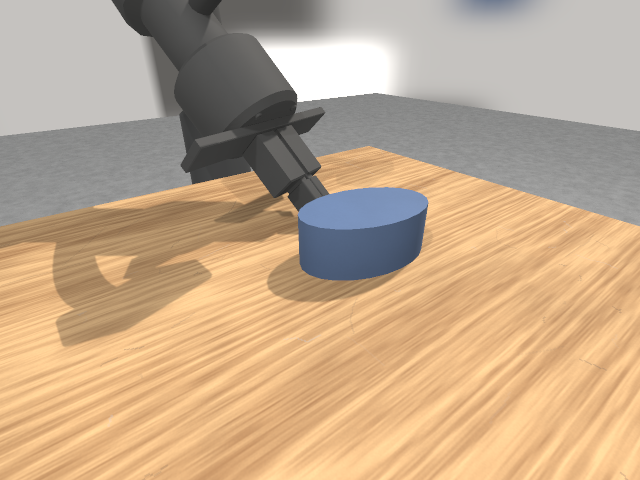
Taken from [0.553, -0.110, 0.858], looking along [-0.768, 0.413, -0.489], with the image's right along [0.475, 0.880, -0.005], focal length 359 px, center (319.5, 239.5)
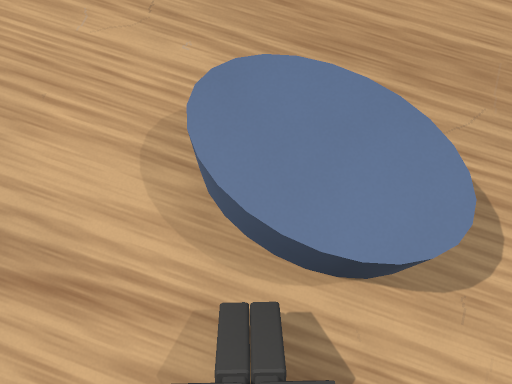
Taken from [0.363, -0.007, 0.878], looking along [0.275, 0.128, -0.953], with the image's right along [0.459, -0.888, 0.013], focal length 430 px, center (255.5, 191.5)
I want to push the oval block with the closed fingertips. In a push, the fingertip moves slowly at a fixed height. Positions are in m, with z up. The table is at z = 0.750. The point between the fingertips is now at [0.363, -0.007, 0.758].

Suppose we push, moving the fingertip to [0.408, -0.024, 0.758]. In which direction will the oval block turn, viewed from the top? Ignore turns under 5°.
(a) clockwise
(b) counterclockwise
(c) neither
b
